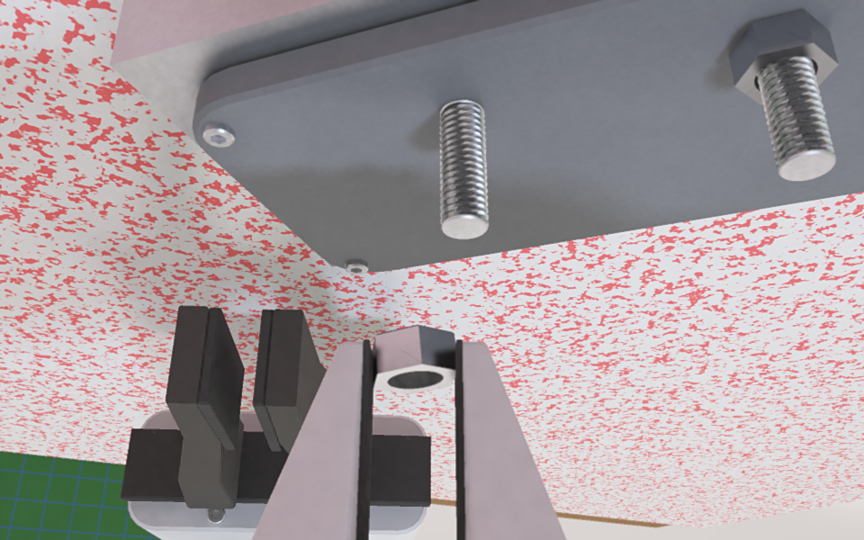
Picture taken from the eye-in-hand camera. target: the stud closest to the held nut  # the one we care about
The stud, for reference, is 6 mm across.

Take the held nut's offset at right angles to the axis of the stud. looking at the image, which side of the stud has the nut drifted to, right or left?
left

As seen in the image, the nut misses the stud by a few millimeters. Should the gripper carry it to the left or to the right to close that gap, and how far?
To the right, 6 mm

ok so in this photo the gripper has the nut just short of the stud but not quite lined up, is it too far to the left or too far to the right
too far to the left

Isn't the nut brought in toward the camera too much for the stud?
No

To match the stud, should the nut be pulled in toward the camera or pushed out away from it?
Pulled in

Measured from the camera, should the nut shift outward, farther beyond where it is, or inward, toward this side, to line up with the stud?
Inward

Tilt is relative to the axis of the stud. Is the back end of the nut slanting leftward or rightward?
It slants rightward.

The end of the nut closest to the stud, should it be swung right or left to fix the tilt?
It should be swung right.
